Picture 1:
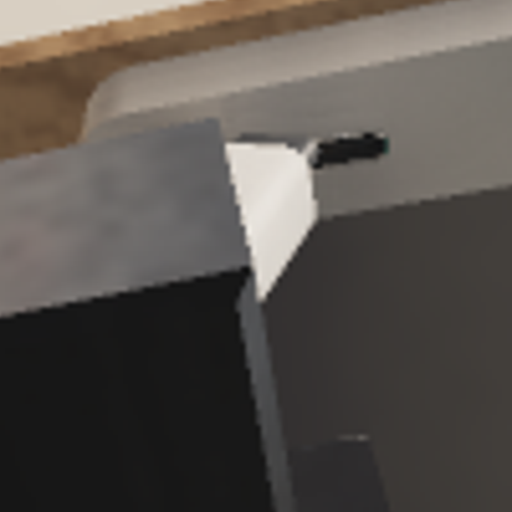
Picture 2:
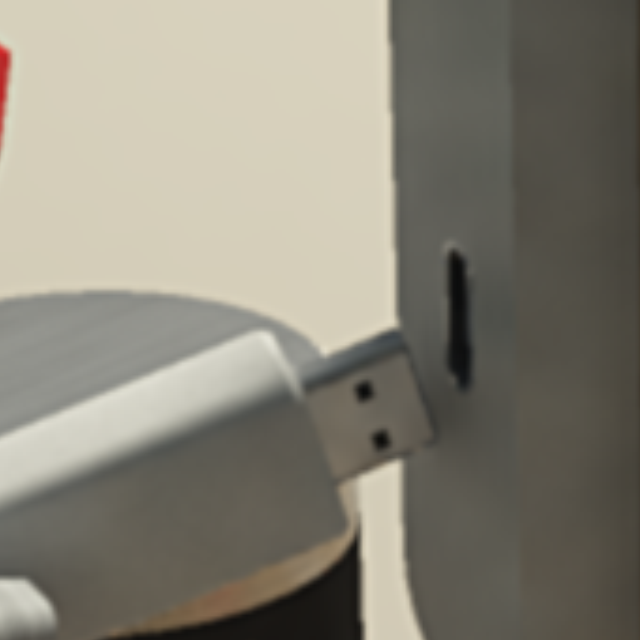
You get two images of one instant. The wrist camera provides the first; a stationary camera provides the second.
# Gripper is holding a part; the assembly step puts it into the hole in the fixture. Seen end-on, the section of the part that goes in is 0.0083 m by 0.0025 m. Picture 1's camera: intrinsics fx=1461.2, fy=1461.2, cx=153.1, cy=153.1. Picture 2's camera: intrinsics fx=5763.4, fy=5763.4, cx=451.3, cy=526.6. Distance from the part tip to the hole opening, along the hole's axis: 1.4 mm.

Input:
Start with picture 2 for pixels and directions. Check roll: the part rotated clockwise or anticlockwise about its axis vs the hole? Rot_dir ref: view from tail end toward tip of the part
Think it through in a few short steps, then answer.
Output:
Across its tip, its midline runs from [399, 329] to [436, 438]
Matched to the hole, that would run from [397, 326] to [438, 441]
So it's rolled about 5° clockwise
Final answer: Clockwise
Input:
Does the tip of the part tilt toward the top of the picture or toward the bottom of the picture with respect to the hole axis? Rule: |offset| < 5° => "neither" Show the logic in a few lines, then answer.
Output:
Tip at [418, 384]
20 mm back along its center line: [107, 515]
If it were straight, that would be at [107, 449]
The difference has a component of 64.9 px toward the bottom of the picture
At about 17.1 px/mm, that's 64.9 / 17.1 = 3.8 mm
Its tail end leans asin(3.8 / 20) = 11° that way, so its tip points toward the top of the picture
Final answer: Up
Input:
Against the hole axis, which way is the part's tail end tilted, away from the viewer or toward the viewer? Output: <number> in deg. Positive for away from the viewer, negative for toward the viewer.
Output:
17
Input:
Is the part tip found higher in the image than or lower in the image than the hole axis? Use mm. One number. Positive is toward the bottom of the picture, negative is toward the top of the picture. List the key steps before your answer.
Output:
Tip at [418, 384], hole at [459, 317]
Gap along the axis ≈ 1.4 mm
Pushed straight in, it lands at [439, 379]
Its miss has a component of 56.8 px toward the bottom of the picture
Scale that way ≈ 16.94 px/mm
Offset = 56.8 / 16.94 = 3.4 mm
Final answer: 3.4
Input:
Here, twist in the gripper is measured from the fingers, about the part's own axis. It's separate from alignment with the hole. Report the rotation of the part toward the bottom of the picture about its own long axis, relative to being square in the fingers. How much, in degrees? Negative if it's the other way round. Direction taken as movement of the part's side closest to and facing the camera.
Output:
-6
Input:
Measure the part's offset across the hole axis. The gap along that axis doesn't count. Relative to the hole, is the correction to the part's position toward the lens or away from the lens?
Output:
Toward the lens
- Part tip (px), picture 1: [277, 145]
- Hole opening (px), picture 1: [338, 151]
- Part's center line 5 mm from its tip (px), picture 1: [257, 172]
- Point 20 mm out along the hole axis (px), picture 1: [339, 297]
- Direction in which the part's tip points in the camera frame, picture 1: [0.42, -0.48, 0.77]
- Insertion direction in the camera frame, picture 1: [0.10, -0.60, 0.79]
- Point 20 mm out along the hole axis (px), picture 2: [145, 382]
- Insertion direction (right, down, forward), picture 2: [0.90, -0.20, 0.39]
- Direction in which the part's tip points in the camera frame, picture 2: [0.92, -0.39, 0.10]
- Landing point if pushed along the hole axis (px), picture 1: [278, 136]
